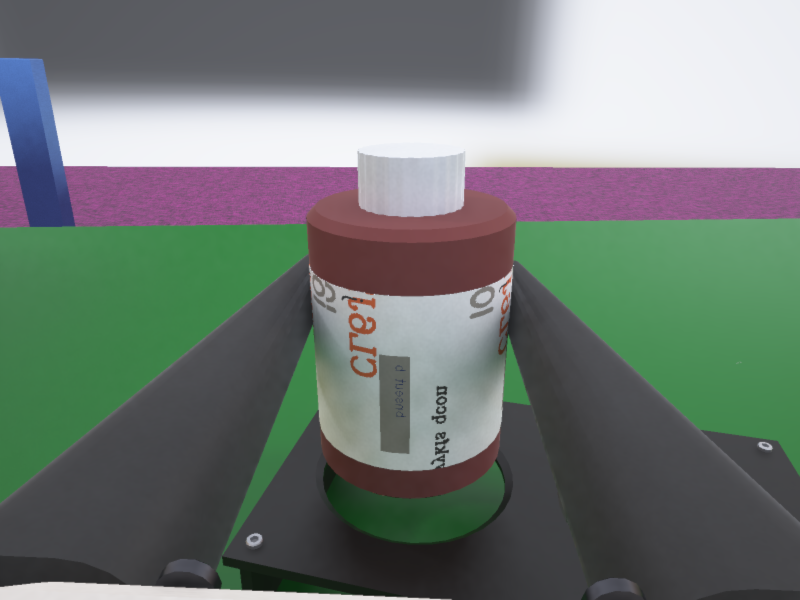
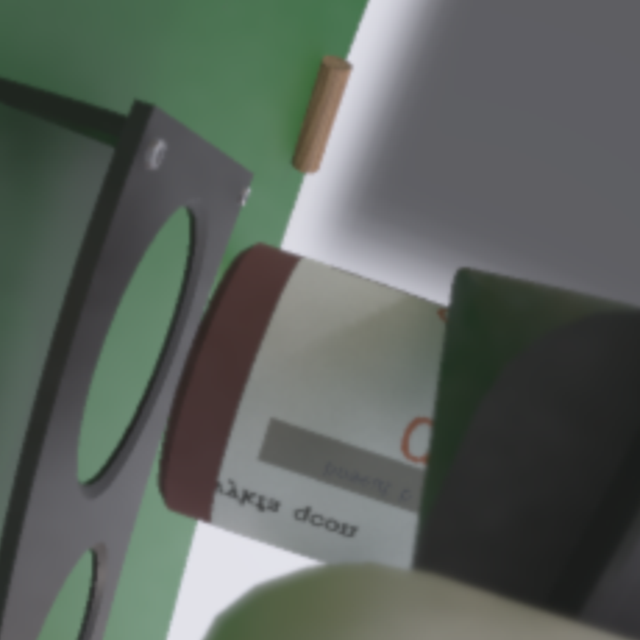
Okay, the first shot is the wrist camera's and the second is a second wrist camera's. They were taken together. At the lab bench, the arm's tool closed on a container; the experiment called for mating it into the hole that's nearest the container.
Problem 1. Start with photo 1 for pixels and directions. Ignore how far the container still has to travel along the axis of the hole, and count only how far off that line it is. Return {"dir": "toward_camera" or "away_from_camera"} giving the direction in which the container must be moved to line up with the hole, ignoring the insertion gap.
{"dir": "away_from_camera"}
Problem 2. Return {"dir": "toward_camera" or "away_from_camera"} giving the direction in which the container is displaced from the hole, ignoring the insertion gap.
{"dir": "toward_camera"}
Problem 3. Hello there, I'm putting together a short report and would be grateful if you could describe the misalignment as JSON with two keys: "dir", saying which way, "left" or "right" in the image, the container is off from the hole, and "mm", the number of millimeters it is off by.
{"dir": "left", "mm": 1.4}
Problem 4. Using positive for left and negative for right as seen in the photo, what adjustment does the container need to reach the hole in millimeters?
-1.4 mm
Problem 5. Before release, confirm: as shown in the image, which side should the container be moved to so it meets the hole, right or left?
Right
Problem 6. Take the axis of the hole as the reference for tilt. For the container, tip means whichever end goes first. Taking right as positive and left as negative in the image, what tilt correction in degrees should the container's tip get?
-2°
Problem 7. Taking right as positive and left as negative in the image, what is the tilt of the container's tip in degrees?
2°
